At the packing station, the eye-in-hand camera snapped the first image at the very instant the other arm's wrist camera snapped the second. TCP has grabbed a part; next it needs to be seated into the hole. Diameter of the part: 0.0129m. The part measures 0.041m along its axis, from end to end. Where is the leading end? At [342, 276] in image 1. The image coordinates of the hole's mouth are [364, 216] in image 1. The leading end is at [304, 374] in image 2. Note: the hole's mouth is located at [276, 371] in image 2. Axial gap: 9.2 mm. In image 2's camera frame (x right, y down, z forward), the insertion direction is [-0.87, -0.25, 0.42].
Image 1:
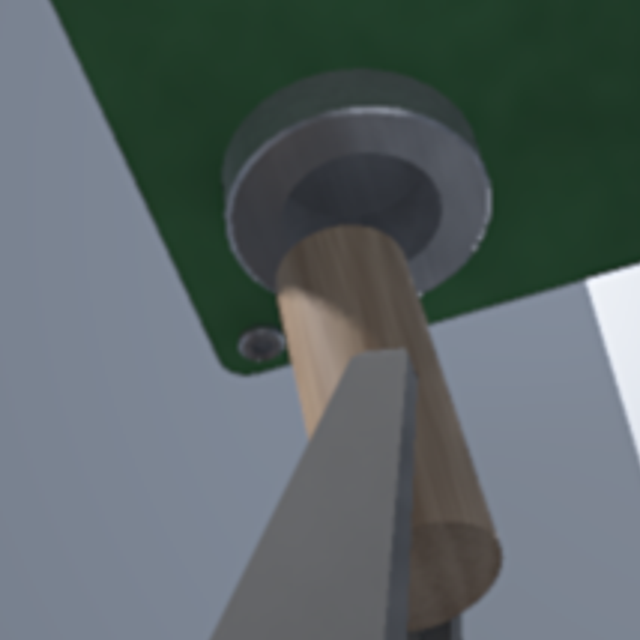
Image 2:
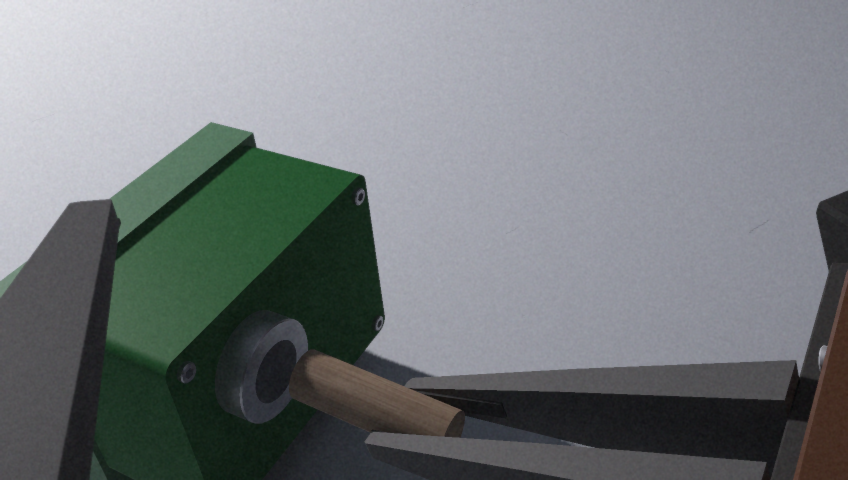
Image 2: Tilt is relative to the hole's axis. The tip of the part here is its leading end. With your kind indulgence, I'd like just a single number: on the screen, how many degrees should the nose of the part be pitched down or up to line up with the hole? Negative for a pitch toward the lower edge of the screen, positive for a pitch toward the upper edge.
-2°
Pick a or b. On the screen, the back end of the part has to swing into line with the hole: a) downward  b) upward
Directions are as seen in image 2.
b
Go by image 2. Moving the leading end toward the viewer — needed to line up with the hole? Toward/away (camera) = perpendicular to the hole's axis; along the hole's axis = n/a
no
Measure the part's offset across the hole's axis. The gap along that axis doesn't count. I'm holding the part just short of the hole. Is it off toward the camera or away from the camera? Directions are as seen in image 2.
It's off toward the camera.
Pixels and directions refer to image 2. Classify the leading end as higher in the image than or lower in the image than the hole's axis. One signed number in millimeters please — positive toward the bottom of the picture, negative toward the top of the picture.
-2
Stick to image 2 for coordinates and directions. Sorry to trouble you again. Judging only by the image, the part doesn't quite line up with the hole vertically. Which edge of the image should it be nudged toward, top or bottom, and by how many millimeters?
Bottom, 2 mm
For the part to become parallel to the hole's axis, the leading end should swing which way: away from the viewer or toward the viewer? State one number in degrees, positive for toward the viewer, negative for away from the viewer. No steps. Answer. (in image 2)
-3
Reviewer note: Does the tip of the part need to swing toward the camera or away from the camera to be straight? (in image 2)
The tip needs to swing 3° away from the camera.
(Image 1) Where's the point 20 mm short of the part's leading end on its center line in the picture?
[378, 406]
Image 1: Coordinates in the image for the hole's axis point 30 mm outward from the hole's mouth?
[402, 406]
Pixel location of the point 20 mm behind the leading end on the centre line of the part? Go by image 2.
[374, 403]
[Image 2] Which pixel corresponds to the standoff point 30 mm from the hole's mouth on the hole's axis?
[377, 411]
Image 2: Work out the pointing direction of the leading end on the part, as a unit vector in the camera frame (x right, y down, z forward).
[-0.88, -0.29, 0.38]
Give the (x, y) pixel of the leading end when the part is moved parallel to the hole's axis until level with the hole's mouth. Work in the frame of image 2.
[274, 362]
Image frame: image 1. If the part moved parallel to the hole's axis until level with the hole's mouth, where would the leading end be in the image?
[333, 223]
